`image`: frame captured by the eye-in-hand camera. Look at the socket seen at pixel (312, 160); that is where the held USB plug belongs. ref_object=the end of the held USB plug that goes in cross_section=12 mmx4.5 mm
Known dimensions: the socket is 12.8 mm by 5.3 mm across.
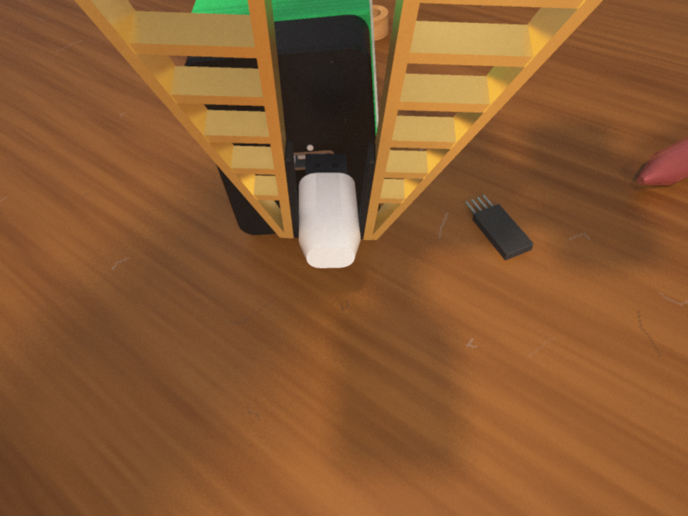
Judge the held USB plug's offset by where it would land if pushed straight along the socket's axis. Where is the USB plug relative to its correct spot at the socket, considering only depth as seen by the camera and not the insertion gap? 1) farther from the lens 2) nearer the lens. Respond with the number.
2

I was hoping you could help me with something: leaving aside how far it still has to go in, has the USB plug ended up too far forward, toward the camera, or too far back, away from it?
forward

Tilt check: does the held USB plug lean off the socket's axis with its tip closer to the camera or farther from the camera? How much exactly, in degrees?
2° farther

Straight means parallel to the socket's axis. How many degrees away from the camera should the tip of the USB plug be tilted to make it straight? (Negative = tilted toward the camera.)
-2°

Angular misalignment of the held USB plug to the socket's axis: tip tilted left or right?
Left

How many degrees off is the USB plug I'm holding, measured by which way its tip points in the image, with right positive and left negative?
-3°

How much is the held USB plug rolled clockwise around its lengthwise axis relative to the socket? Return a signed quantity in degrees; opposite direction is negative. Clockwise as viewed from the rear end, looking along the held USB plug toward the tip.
7
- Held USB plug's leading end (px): (325, 159)
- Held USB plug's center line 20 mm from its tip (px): (327, 205)
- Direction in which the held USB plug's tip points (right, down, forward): [-0.06, -0.75, 0.66]

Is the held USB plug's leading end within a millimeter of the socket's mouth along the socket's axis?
No
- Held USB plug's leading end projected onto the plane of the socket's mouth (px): (326, 131)
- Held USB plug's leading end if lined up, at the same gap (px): (311, 188)
